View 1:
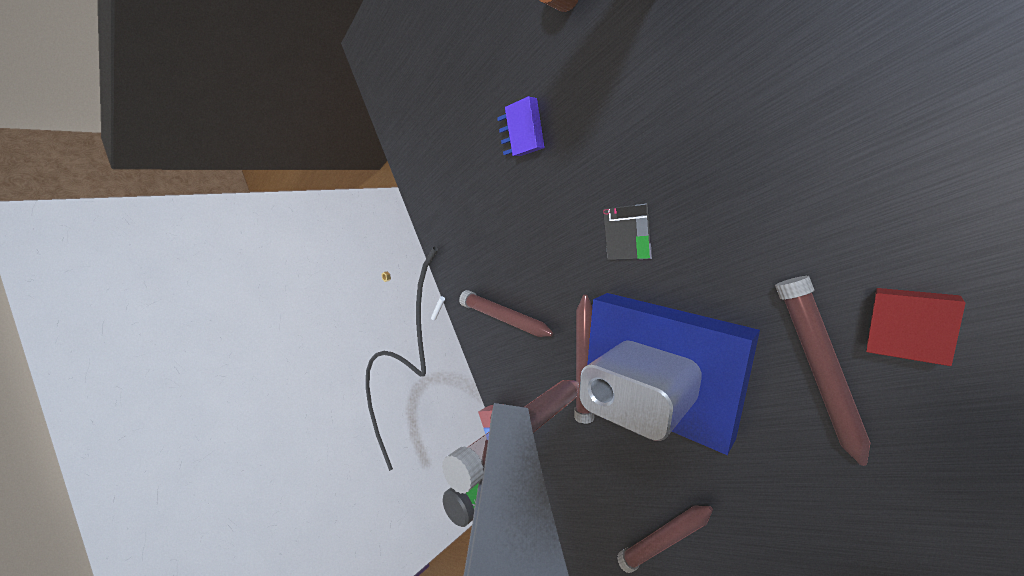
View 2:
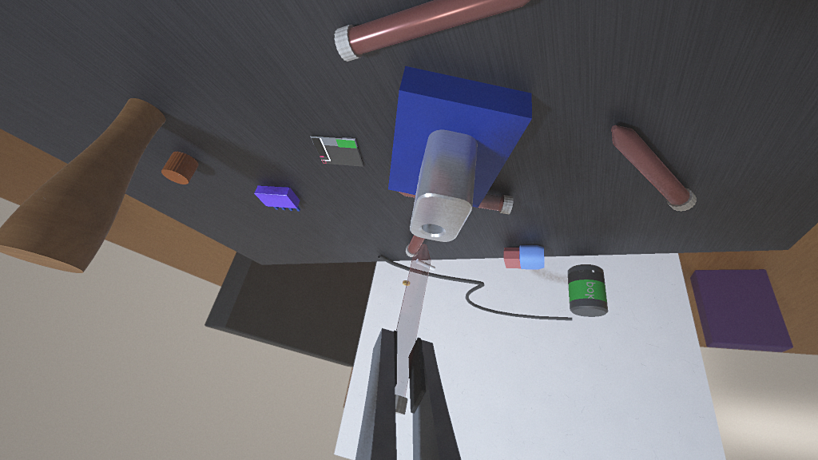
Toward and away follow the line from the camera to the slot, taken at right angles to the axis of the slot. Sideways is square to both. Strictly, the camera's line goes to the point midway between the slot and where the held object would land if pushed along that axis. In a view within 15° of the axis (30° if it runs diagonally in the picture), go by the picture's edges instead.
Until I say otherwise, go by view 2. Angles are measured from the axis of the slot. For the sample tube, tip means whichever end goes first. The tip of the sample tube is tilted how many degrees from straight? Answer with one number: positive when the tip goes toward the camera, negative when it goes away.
-4°

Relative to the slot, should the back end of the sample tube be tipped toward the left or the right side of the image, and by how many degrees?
Toward the right side, 2 degrees

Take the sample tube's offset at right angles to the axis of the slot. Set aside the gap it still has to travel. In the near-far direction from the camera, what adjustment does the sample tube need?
Move it nearer the camera.

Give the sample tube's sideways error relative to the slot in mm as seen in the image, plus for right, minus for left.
-3.3 mm

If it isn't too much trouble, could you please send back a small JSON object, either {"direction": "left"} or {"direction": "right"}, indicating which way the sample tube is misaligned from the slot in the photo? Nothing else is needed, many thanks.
{"direction": "left"}
